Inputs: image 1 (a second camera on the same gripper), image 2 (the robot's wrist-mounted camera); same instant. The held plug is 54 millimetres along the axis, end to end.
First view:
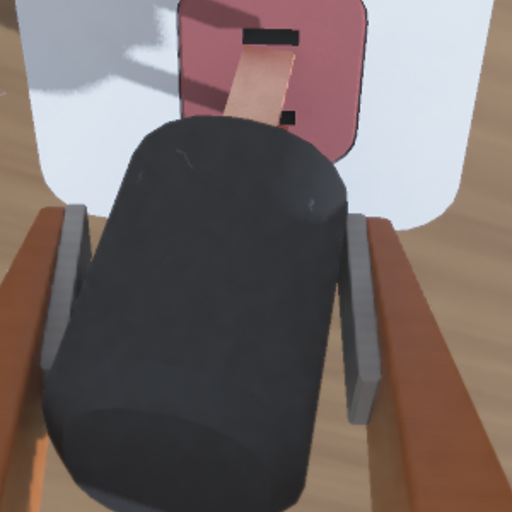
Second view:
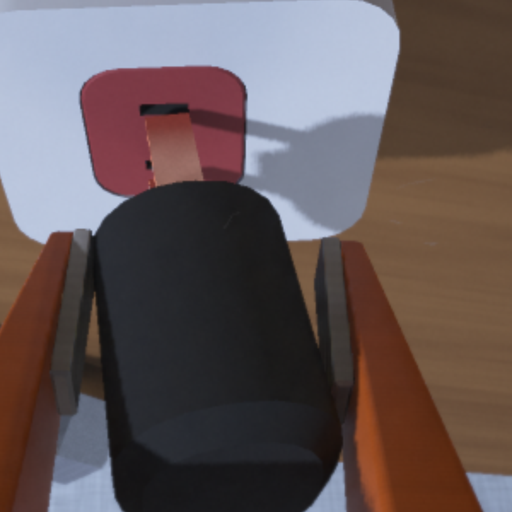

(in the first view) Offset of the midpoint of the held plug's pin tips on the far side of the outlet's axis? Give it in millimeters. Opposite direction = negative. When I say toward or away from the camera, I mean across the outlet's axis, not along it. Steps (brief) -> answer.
The first view: leading end at (267, 89), outlet at (269, 78)
The second view: leading end at (167, 149), outlet at (166, 137)
Let g be the gap along the axis, d the offset away from the first view's camera, and s the offset to the right in the first view
s ≈ -0.2 mm
In the first view it looks 1.4 mm out along the axis: 0.56 g + 0.83 d = 1.4
In the second view it looks 1.7 mm out along the axis: 0.76 g - 0.65 d + 0.01 s = 1.7
Solving: g = 2.3 mm, d = 0.1 mm
Final answer: 0.1
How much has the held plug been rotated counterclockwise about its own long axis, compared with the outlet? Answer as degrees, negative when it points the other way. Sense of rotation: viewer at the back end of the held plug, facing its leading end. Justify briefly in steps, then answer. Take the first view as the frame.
Across its leading end, its midline runs from (243, 86) to (291, 93)
Matched to the outlet, that would run from (243, 86) to (291, 92)
So it's rolled about 2° clockwise
Final answer: -2
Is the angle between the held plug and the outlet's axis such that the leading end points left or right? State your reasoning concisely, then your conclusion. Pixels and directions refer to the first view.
Leading end at (267, 89)
50 mm back along its center line: (176, 434)
If it were straight, that would be at (245, 408)
The difference has a component of 67.9 px left
At about 10.85 px/mm, that's 67.9 / 10.85 = 6.3 mm
Its back end leans asin(6.3 / 50) = 7° that way, so its leading end points right
Final answer: right
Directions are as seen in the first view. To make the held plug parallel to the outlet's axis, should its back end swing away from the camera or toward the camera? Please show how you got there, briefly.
Leading end at (267, 89)
50 mm back along its center line: (176, 434)
If it were straight, that would be at (245, 408)
The difference has a component of 38.4 px away from the camera
At about 6.63 px/mm, that's 38.4 / 6.63 = 5.8 mm
Its back end leans asin(5.8 / 50) = 7° that way, so its leading end points toward the camera
Final answer: toward
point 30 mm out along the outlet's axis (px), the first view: (258, 236)
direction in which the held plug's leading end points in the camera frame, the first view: [0.21, -0.70, 0.69]
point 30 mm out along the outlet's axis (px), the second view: (167, 313)
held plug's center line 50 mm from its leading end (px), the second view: (226, 459)
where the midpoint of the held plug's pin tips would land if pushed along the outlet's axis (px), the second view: (167, 137)
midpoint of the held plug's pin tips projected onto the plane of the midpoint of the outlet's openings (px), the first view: (268, 79)
